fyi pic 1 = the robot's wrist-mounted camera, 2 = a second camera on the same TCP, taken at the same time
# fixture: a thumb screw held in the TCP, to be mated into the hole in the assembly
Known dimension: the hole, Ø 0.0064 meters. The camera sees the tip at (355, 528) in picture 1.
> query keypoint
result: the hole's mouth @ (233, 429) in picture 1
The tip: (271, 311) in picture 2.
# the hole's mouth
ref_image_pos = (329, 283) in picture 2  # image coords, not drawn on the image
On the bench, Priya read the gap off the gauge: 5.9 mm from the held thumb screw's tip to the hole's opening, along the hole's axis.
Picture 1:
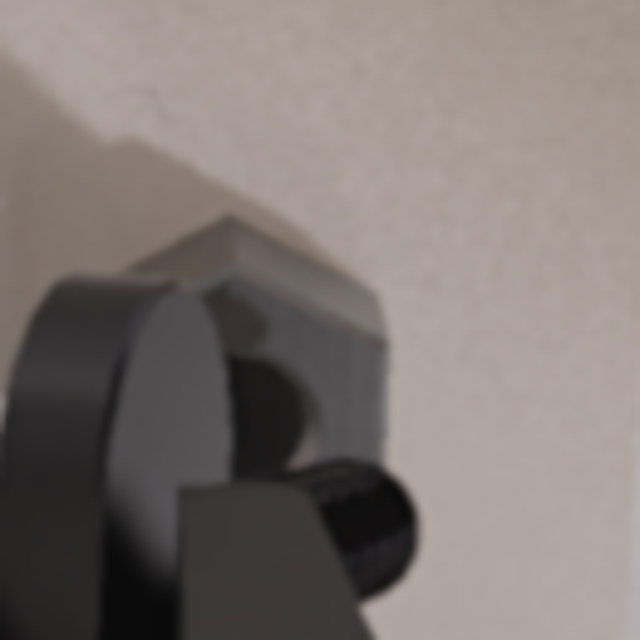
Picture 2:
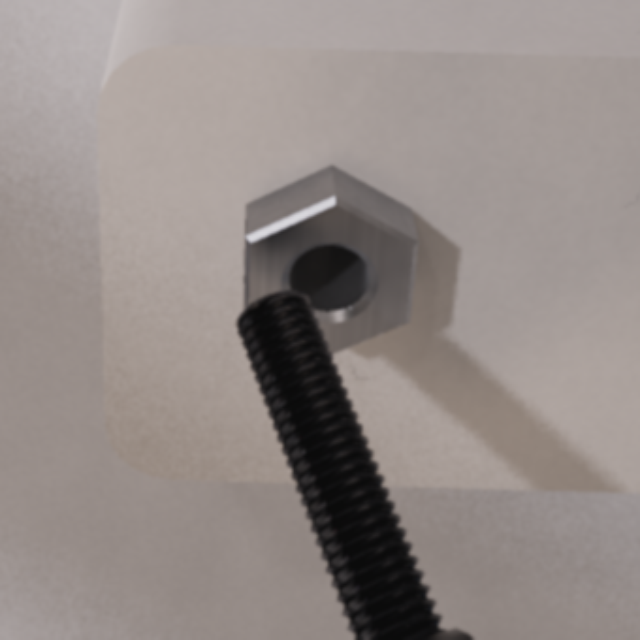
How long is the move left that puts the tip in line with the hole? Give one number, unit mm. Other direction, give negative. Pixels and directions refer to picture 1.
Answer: 4.3
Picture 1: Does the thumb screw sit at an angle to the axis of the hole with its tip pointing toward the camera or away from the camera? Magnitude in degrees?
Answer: away, 28°
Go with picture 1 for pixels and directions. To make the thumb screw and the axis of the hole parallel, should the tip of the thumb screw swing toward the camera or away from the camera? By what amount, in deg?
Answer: toward, 28°
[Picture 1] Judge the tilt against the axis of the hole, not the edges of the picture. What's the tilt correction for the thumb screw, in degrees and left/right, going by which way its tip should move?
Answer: 15° left
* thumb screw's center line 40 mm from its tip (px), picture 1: (43, 624)
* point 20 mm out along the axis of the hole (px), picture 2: (345, 461)
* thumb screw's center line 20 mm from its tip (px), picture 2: (373, 569)
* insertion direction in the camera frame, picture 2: [0.02, -0.45, 0.89]
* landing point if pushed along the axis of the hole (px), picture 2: (270, 265)
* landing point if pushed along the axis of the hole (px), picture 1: (341, 460)
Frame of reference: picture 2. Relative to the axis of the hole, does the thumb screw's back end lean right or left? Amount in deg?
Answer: right, 17°
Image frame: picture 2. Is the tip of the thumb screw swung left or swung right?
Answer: It's swung left.
